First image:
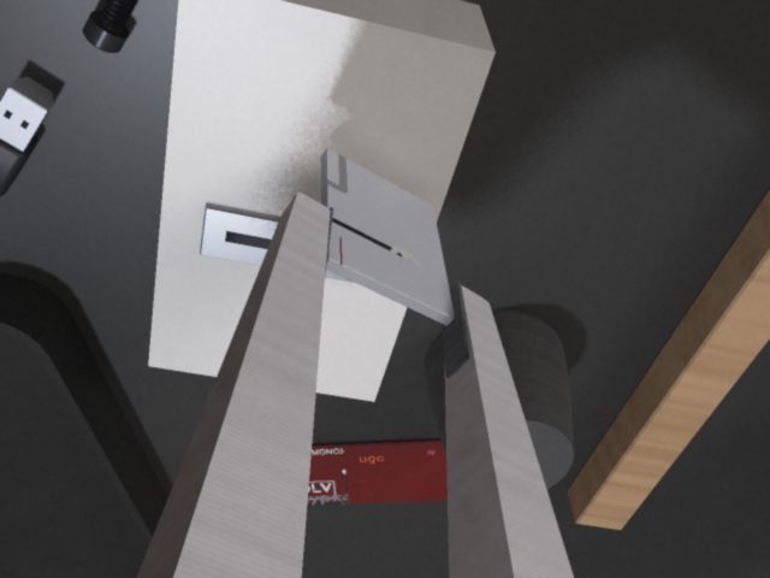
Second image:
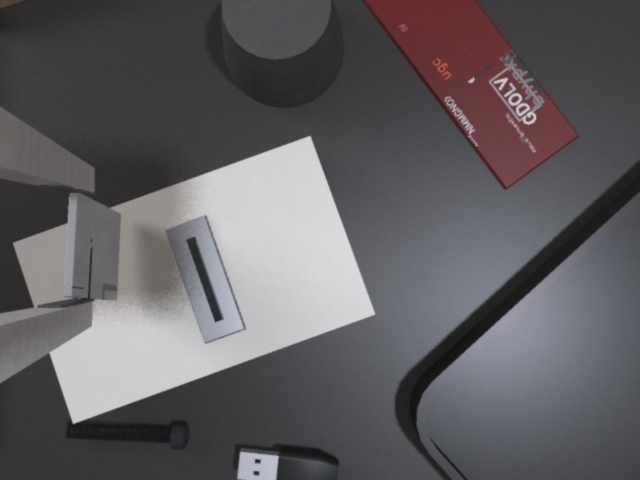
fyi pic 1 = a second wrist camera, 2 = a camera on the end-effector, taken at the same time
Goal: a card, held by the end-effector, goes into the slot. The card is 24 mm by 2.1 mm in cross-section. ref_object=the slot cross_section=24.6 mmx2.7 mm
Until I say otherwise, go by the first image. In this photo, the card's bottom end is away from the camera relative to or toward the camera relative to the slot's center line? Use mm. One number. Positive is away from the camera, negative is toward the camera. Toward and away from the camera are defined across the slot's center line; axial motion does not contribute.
-19
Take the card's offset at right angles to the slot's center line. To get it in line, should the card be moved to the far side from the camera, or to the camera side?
To the far side from the camera, 19 mm.
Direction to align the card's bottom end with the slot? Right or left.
left
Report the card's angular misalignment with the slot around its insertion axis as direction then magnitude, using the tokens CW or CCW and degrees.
CW 20
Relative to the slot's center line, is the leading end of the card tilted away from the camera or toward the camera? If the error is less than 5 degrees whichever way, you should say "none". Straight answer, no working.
none
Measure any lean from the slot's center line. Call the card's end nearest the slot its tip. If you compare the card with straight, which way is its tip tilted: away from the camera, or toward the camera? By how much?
Toward the camera, 2 degrees
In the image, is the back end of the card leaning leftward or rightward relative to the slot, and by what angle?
Rightward, 3°
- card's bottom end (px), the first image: (378, 181)
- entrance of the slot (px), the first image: (286, 247)
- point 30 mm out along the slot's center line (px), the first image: (272, 348)
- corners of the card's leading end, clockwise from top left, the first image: (327, 147), (432, 205), (426, 212), (320, 155)
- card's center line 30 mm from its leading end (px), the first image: (389, 285)
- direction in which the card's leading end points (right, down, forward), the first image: [-0.07, -0.65, 0.75]
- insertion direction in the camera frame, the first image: [-0.02, -0.62, 0.78]
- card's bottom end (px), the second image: (115, 256)
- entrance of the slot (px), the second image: (205, 279)
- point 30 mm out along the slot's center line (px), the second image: (180, 279)
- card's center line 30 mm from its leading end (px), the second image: (74, 245)
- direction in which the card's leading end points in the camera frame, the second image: [0.00, 0.12, 0.99]
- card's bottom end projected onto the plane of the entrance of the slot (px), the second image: (118, 257)
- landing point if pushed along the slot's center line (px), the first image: (378, 174)
